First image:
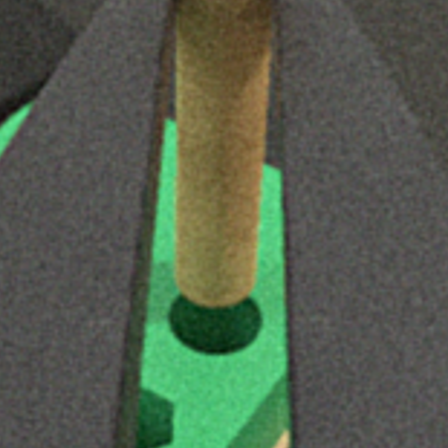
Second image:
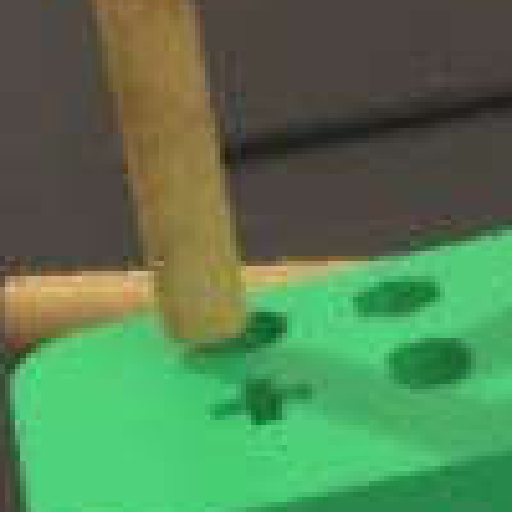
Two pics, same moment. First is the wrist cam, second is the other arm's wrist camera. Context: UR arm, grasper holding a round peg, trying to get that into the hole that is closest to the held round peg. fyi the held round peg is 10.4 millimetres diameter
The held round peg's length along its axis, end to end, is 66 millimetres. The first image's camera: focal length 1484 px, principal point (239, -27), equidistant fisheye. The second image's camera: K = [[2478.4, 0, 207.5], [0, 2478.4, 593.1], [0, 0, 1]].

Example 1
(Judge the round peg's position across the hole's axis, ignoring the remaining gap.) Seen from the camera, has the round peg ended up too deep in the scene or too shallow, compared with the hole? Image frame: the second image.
Too shallow
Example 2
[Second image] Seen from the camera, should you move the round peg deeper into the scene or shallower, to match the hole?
Deeper
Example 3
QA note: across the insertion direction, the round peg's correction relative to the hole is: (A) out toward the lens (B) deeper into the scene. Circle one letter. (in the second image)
B
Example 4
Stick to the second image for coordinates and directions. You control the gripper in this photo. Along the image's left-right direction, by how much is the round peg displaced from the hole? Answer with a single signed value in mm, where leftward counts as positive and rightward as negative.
+3.8 mm
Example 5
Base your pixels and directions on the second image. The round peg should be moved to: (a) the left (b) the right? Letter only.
b
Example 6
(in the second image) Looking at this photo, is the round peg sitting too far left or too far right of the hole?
It's sitting too far left.
